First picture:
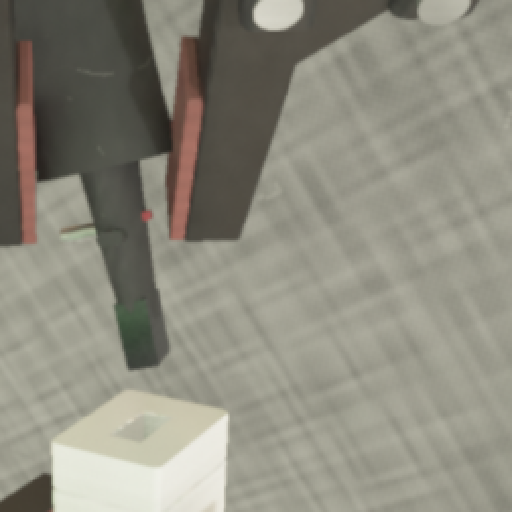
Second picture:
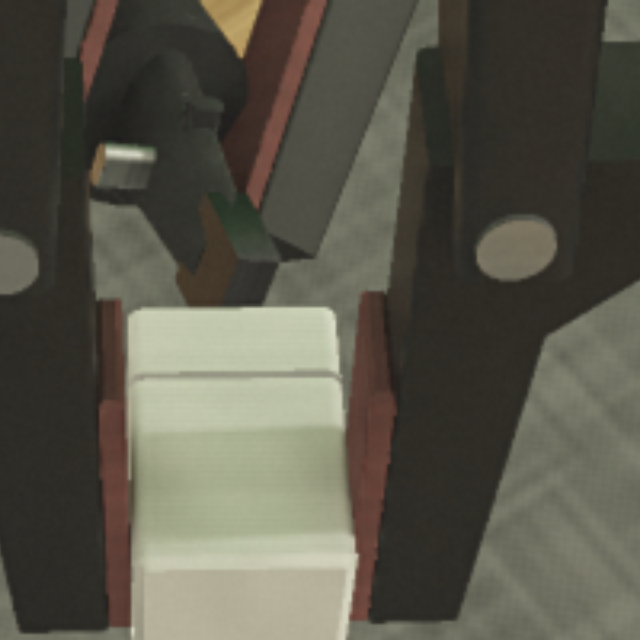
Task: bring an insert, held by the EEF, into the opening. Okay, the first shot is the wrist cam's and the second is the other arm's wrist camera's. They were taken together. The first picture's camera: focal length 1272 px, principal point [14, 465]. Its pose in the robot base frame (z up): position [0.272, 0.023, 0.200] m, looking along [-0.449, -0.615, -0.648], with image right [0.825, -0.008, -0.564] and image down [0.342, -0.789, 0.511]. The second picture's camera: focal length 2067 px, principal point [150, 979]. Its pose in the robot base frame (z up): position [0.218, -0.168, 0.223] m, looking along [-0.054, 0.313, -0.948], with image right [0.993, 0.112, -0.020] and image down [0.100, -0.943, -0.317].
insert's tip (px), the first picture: [150, 361]
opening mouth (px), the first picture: [142, 426]
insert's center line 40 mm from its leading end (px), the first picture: [80, 31]
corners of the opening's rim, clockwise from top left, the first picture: [111, 435], [144, 411], [171, 417], [139, 441]
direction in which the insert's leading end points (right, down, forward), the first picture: [0.23, 0.95, 0.23]
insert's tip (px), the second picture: [243, 302]
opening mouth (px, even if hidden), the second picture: [226, 404]
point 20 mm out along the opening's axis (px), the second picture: [216, 223]
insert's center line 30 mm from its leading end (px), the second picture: [133, 79]
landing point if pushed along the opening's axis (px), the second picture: [248, 392]
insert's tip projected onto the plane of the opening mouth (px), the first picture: [148, 432]

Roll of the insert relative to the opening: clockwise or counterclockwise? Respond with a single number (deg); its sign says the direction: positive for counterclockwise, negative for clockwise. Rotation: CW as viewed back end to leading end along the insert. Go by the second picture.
18

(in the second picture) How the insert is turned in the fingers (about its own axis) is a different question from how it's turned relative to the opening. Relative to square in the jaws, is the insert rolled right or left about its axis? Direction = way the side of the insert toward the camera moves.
left

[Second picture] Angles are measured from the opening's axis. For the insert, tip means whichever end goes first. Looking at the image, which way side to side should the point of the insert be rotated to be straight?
Left

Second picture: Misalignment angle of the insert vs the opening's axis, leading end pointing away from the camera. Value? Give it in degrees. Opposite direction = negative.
-2

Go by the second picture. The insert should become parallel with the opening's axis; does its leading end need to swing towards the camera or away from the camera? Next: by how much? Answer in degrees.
away, 2°

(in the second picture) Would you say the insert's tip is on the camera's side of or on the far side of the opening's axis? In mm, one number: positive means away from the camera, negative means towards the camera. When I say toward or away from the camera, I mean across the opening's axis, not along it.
-1.1
